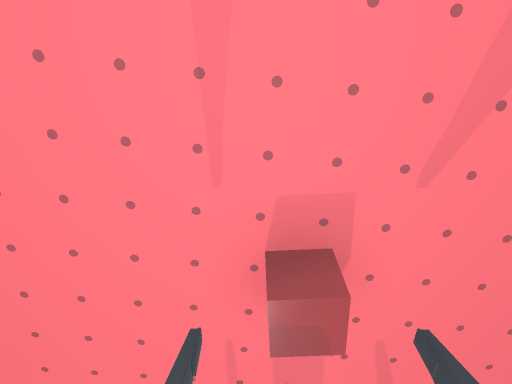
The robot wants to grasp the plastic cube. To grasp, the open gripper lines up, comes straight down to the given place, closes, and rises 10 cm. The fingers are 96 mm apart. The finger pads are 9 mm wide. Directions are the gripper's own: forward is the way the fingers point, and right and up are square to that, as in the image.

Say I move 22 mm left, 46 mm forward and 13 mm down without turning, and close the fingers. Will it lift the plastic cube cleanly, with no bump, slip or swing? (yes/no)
yes
